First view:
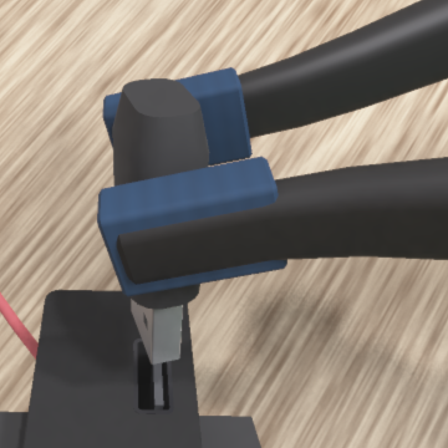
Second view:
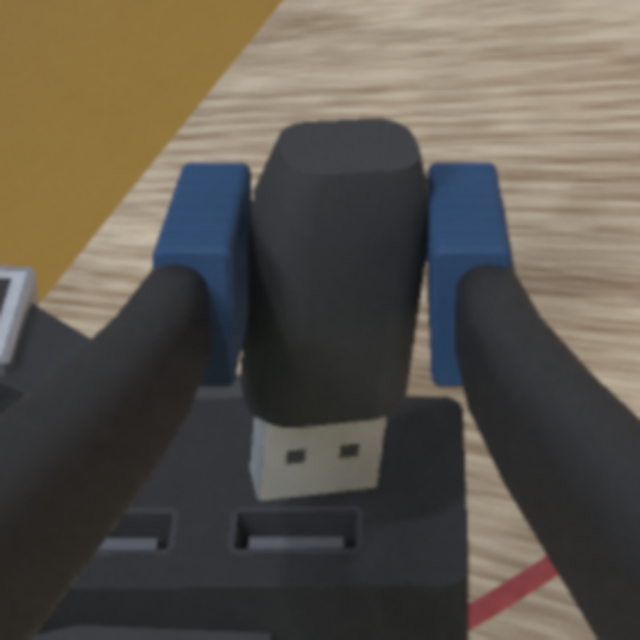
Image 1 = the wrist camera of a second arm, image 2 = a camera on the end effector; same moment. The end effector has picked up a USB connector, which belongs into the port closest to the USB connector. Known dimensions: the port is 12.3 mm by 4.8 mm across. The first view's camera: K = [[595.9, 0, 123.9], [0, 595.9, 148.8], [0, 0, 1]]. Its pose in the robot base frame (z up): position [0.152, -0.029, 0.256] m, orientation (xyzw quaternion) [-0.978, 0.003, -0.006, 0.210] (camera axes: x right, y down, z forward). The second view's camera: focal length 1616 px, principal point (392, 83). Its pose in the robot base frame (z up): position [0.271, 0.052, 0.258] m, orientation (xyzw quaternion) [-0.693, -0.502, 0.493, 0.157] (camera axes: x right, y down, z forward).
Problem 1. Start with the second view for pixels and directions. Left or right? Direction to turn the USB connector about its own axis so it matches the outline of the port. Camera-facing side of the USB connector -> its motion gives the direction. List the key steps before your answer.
Across its tip, its midline runs from (253, 485) to (371, 472)
Matched to the port, that would run from (252, 473) to (373, 483)
So it's rolled about 15° right
Answer: Left

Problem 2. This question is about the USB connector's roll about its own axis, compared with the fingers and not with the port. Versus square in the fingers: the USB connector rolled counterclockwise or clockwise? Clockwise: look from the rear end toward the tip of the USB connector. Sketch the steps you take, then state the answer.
Across its tip, its midline runs from (253, 485) to (371, 472)
Square in the fingers, that would run from (252, 474) to (373, 483)
So it's rolled about 14° counterclockwise
Answer: Counterclockwise

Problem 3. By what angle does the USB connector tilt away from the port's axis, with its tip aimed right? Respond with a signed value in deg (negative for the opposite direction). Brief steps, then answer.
Tip at (313, 478)
30 mm back along its center line: (339, 239)
If it were straight, that would be at (296, 244)
The difference has a component of 43.1 px right
At about 11.23 px/mm, that's 43.1 / 11.23 = 3.8 mm
Its rear end leans asin(3.8 / 30) = 7° that way, so its tip points left
Answer: -7

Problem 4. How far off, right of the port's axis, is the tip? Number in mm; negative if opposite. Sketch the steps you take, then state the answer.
Tip at (313, 478), port at (296, 530)
Gap along the axis ≈ 7.5 mm
Pushed straight in, it lands at (317, 529)
Its miss has a component of 20.8 px right
Scale that way ≈ 9.85 px/mm
Offset = 20.8 / 9.85 = 2.1 mm
Answer: 2.1

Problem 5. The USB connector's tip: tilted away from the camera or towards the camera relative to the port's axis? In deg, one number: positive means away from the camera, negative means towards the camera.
-1

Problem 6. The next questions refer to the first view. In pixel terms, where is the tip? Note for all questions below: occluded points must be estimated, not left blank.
(154, 333)

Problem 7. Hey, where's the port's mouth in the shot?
(152, 374)

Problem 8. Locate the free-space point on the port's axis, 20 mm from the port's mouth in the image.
(159, 289)

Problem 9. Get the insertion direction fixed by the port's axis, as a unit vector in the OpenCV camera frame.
[-0.02, 0.82, 0.58]

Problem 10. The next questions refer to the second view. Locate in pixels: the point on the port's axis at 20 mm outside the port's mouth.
(284, 387)

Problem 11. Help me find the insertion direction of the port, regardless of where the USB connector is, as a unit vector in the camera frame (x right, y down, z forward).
[0.02, 0.83, 0.56]

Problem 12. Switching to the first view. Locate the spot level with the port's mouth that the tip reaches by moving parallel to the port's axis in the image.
(151, 362)

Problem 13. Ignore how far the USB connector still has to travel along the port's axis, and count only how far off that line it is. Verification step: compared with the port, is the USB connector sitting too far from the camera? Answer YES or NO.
YES

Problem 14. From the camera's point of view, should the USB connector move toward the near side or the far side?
Toward the near side.
